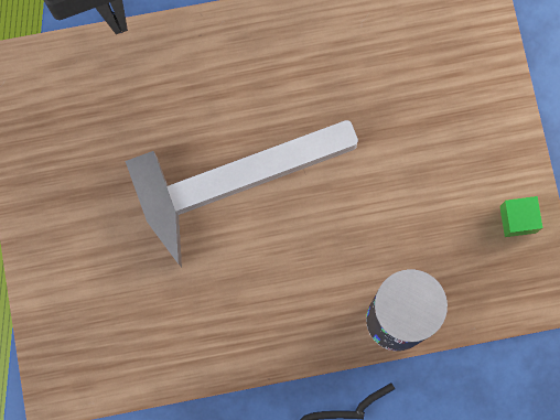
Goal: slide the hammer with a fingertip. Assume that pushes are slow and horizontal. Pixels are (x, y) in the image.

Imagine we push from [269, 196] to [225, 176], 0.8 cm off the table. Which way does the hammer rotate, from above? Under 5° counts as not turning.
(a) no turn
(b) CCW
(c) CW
b
